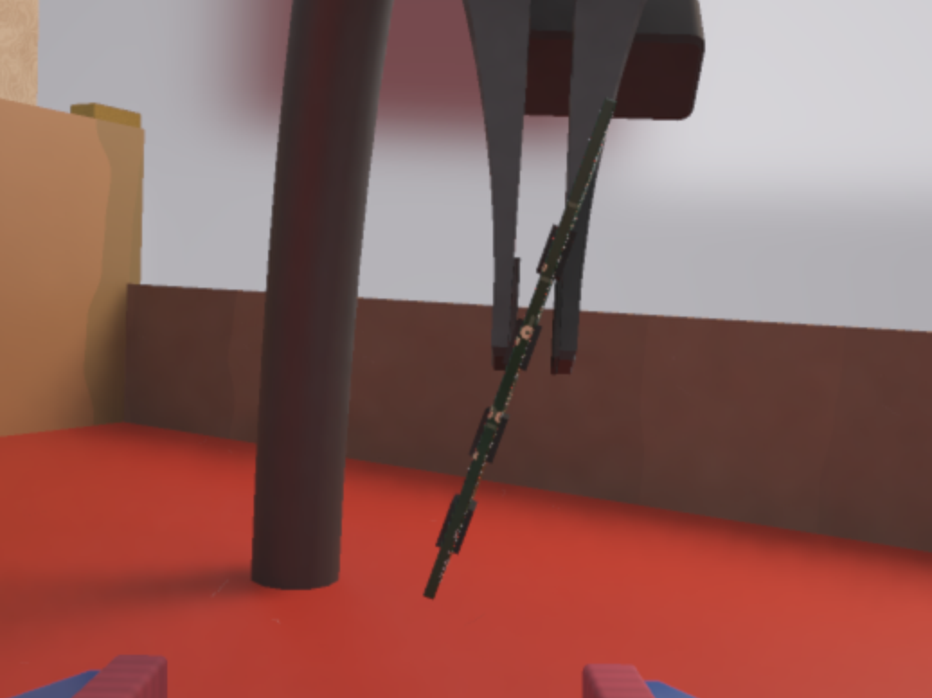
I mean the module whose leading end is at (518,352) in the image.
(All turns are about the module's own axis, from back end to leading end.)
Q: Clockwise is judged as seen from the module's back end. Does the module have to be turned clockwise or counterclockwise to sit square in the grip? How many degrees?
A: Clockwise, 16.8°
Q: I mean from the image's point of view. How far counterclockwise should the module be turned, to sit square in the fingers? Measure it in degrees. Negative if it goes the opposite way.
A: 16.8
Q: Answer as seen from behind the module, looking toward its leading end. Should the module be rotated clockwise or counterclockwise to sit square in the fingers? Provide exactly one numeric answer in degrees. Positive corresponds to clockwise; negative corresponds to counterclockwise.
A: 16.8
